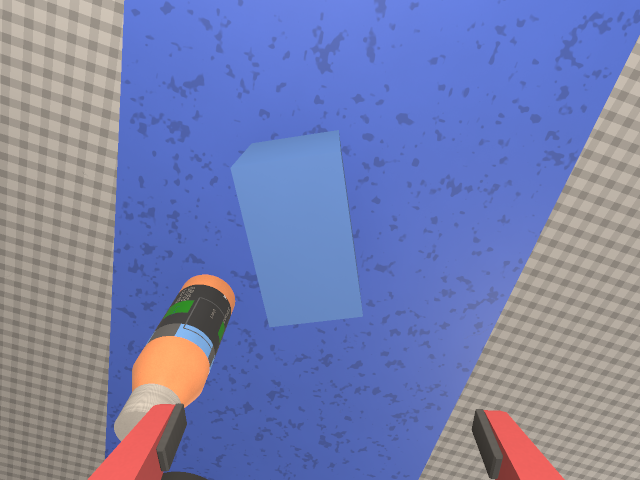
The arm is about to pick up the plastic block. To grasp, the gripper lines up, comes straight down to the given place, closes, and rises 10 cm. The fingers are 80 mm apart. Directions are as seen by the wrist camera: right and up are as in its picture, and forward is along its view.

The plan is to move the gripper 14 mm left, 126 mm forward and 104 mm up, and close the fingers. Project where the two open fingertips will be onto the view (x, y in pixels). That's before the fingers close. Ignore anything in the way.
(230, 145) and (368, 145)

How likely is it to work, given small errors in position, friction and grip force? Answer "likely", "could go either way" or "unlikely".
could go either way
